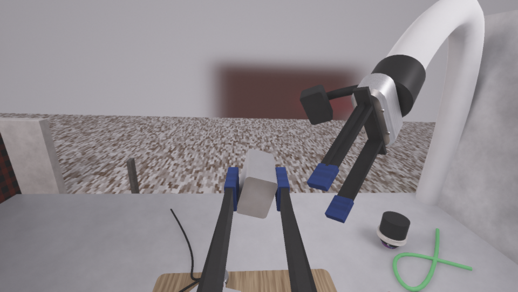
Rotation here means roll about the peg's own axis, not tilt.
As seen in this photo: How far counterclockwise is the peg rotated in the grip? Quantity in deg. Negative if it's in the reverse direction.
-16
